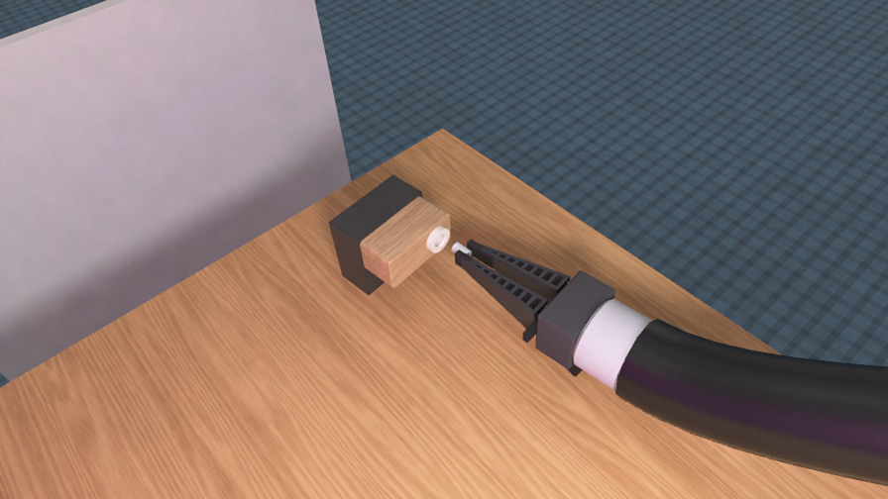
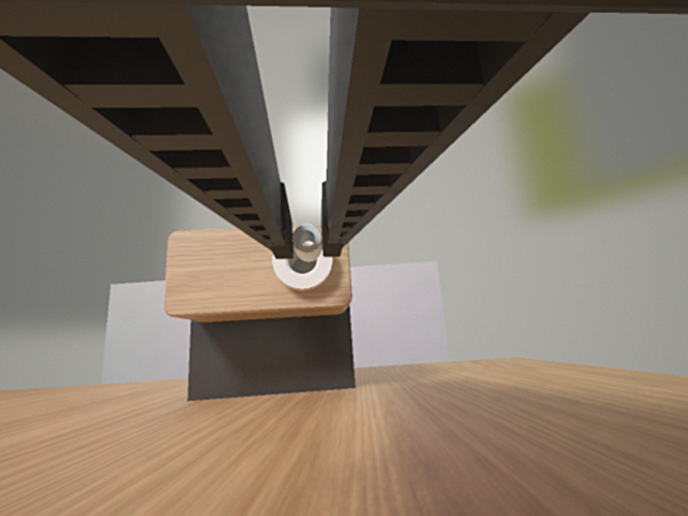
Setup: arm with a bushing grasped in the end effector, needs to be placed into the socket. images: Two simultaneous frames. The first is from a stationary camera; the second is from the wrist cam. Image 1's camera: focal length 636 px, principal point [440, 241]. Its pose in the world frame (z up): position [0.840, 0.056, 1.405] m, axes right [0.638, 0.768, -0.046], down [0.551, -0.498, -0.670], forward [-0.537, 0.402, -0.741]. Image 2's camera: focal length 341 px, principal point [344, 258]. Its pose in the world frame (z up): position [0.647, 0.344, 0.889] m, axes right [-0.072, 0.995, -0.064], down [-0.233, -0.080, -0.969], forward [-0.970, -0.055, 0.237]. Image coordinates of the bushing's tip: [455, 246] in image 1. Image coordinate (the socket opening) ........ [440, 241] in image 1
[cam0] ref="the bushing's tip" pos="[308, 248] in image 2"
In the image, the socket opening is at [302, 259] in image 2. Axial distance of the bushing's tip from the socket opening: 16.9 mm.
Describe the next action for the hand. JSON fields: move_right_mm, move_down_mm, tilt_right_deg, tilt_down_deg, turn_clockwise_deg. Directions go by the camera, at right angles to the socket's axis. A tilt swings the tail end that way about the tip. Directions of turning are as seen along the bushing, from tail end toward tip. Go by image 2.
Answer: {"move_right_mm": -3.5, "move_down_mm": 0.5, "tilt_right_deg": 0, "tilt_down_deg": -2, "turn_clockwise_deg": 0}
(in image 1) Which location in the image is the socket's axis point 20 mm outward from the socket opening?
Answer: [455, 250]
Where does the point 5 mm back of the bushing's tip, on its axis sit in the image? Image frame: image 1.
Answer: [459, 249]
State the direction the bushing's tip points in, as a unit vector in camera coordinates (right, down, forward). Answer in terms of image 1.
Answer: [-0.73, -0.51, 0.45]
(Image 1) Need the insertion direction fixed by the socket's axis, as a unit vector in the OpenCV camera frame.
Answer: [-0.74, -0.48, 0.48]
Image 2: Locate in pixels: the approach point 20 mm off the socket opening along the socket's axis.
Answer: [300, 247]
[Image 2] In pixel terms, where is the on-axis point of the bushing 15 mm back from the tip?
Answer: [307, 239]
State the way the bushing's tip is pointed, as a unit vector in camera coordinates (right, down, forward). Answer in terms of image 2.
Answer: [-0.06, 0.20, 0.98]
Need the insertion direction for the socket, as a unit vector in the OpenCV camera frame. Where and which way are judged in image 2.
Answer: [-0.07, 0.24, 0.97]
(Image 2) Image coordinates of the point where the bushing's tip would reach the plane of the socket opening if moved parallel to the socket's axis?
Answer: [309, 258]
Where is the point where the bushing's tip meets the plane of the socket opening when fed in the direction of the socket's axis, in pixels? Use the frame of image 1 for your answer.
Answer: [442, 238]
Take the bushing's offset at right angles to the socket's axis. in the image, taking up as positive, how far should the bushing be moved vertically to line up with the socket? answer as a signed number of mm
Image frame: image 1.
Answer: -3.1 mm
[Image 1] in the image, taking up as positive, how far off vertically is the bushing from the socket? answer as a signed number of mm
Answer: +3.1 mm
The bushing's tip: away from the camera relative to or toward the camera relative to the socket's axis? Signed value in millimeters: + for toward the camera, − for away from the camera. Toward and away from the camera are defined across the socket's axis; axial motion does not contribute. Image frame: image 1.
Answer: -1.7
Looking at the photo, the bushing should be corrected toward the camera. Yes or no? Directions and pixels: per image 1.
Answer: Yes
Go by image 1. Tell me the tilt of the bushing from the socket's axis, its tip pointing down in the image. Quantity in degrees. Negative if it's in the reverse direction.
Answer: -1.6
